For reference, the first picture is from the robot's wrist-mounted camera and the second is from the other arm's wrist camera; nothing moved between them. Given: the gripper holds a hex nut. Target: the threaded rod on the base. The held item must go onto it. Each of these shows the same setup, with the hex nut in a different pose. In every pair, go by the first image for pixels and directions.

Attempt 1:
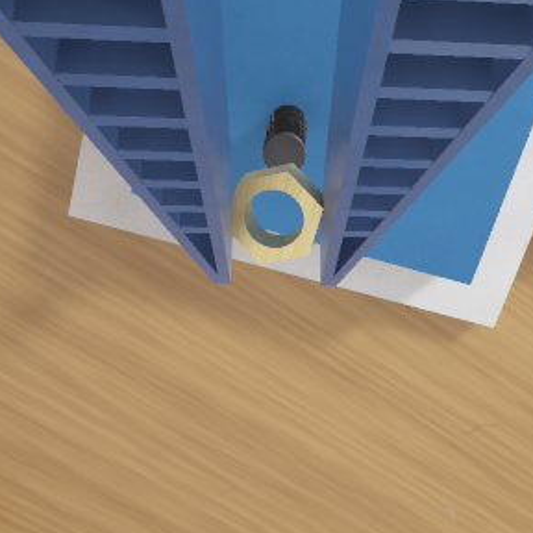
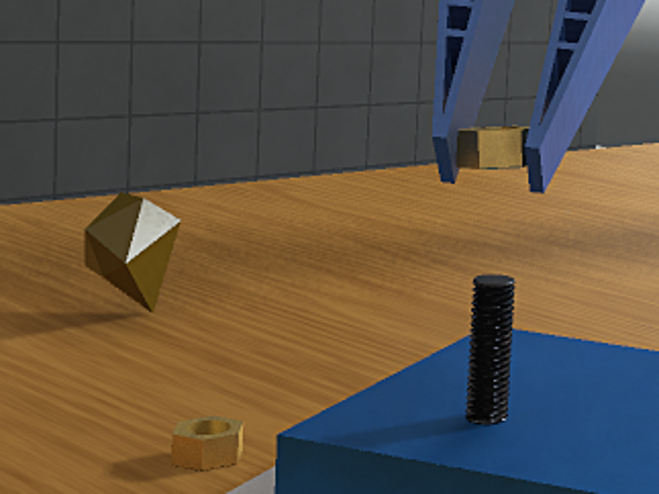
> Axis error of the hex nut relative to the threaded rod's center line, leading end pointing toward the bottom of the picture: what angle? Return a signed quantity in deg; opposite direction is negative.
4

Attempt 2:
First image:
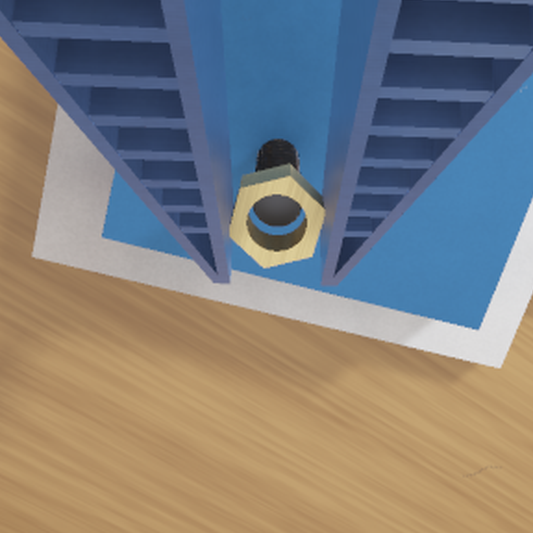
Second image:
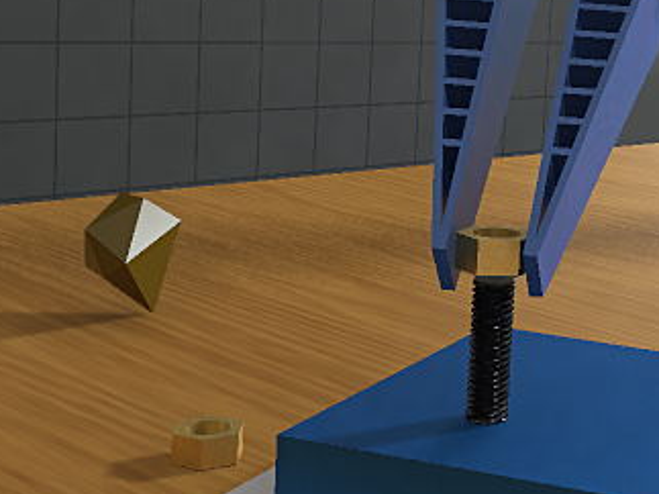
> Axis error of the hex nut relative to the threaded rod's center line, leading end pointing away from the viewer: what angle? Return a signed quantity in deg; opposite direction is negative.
0
